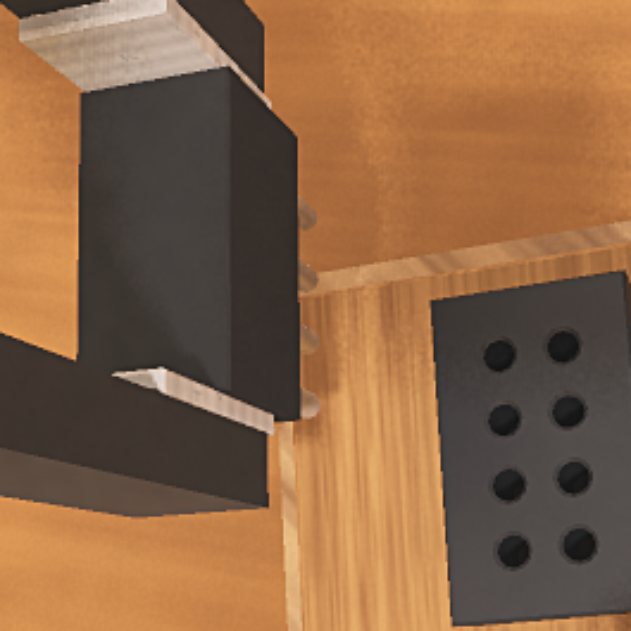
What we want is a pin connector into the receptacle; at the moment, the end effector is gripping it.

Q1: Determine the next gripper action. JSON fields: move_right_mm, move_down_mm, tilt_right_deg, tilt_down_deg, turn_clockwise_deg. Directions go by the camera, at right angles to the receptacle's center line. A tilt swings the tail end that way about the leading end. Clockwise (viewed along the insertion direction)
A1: {"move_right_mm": 32.7, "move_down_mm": 17.6, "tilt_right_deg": 0, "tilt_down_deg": 0, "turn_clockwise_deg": -2}

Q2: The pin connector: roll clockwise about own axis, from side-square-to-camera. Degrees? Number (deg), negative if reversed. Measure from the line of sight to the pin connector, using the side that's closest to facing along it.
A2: -36
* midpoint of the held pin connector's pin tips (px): (277, 314)
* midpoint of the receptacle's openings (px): (537, 447)
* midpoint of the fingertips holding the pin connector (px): (210, 274)
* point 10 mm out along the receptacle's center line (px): (515, 431)
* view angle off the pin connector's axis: 34°
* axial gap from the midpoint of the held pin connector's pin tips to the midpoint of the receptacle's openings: 3.0 mm
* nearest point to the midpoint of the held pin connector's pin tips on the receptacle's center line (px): (531, 443)
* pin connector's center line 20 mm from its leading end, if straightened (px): (180, 253)
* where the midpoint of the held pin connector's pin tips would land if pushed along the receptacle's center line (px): (289, 322)
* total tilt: 0°
